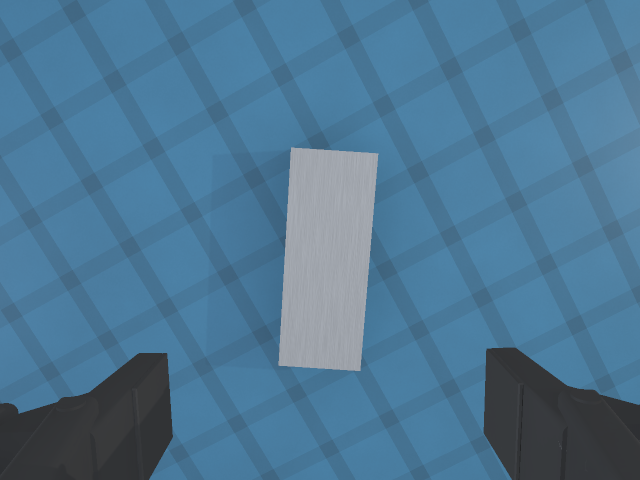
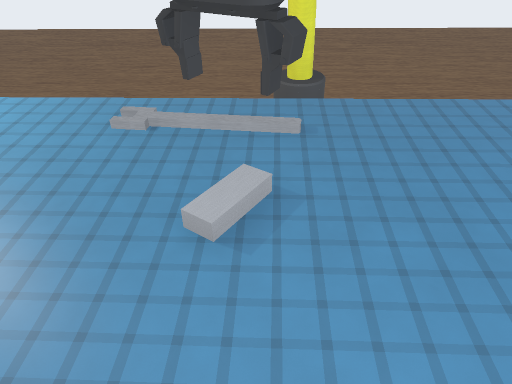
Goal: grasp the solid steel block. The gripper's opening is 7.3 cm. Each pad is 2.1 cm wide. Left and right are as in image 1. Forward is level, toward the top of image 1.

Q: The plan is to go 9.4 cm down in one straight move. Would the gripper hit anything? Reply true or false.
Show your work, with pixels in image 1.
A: Path of the gripper's tip: (327, 393) to (325, 292)
Height above the table: 13.0 cm to 3.6 cm
Nothing is in the way.
Answer: false
